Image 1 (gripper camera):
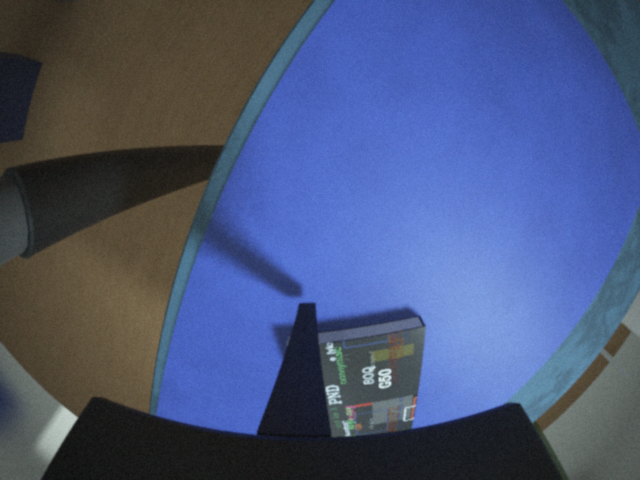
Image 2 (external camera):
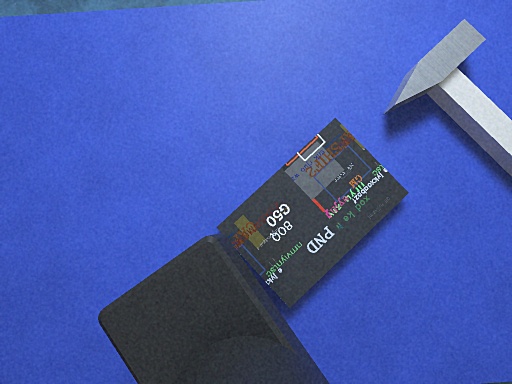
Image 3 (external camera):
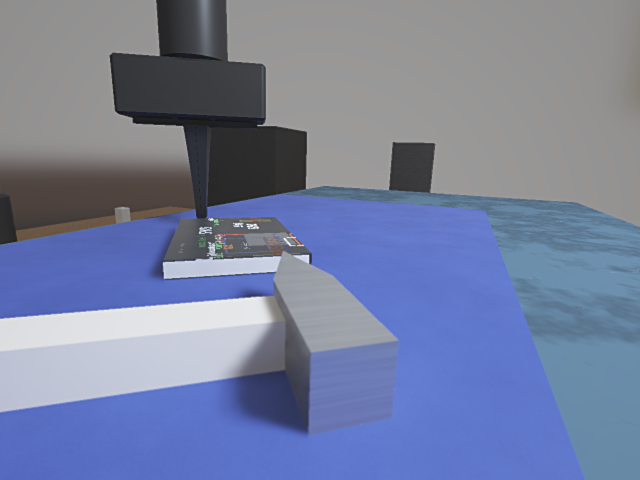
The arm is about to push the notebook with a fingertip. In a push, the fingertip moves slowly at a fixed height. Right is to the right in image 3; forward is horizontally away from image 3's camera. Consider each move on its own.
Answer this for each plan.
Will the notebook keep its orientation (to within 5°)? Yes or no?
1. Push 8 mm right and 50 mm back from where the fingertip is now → No
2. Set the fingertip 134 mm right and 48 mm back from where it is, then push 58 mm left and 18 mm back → No
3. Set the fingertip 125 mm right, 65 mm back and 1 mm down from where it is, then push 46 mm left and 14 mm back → Yes
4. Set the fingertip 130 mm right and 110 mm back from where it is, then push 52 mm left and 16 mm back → No
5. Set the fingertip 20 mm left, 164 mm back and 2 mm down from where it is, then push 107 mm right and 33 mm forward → No
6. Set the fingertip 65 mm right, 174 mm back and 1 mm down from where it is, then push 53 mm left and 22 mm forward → No
